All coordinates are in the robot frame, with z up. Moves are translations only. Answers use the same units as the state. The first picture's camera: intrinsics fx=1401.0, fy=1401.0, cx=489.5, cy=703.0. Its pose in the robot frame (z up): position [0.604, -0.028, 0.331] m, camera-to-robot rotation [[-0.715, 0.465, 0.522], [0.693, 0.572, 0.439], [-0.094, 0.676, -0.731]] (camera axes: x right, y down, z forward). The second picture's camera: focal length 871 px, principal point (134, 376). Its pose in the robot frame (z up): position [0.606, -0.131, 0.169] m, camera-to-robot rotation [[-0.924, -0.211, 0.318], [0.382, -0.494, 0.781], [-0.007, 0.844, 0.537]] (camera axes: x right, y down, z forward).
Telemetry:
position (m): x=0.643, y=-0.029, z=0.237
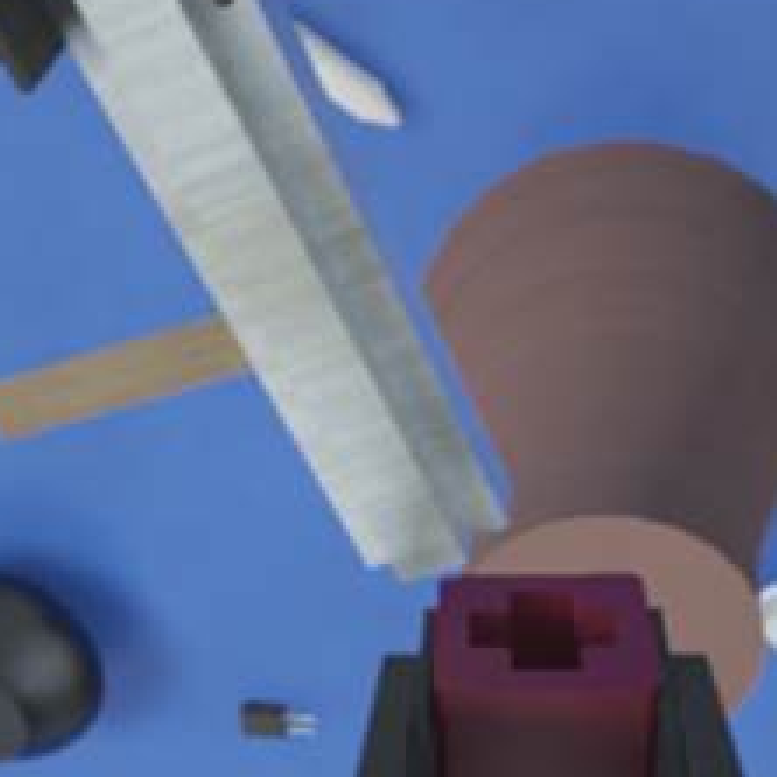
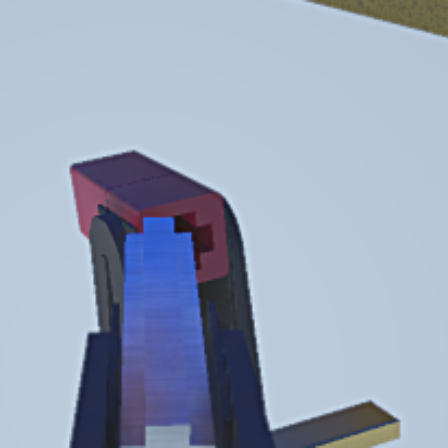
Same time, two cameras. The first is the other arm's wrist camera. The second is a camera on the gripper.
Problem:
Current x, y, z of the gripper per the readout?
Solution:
x=0.643, y=-0.029, z=0.237
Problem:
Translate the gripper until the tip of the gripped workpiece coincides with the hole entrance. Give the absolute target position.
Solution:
x=0.642, y=-0.018, z=0.241
